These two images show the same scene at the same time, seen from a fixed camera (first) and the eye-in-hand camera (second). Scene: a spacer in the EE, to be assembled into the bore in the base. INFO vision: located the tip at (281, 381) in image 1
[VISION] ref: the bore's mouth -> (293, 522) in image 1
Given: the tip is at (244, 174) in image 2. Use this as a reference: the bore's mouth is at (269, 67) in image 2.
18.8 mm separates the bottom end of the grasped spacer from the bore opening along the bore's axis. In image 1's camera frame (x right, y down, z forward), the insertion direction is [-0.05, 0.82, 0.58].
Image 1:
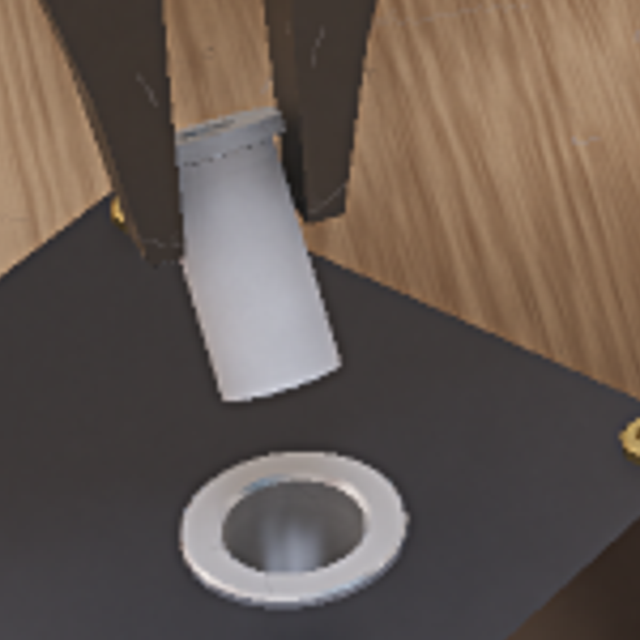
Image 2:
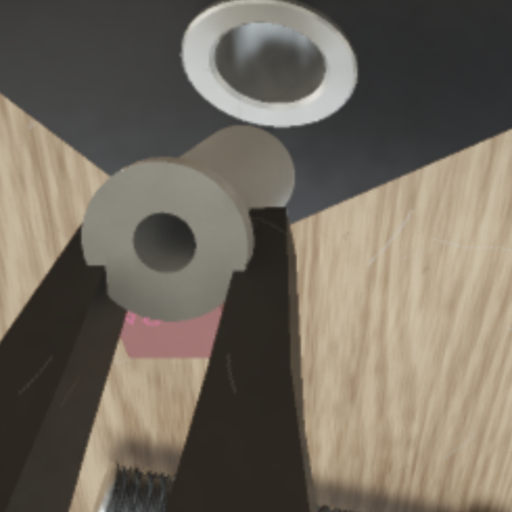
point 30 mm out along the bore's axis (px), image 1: (274, 294)
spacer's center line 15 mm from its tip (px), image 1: (239, 238)
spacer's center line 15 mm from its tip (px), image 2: (203, 209)
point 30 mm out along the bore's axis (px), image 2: (227, 247)
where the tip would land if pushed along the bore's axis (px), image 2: (269, 68)
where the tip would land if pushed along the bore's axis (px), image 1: (293, 522)
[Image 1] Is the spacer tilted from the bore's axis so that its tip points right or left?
right
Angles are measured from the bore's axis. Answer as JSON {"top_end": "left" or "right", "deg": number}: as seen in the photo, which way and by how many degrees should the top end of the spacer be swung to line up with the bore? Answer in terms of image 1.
{"top_end": "right", "deg": 12}
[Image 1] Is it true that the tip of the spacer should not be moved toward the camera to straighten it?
Yes
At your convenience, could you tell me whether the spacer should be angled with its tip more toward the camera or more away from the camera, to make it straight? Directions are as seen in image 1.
Away
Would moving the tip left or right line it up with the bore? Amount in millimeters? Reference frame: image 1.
0.0 mm
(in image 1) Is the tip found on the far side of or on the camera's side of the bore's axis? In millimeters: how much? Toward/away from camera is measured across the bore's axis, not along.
0.0 mm
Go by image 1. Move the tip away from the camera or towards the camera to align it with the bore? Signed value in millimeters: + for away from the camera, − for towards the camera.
0.0
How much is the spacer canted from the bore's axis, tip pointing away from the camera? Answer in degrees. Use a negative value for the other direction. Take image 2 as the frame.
31
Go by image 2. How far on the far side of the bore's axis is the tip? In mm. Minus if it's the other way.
0.0
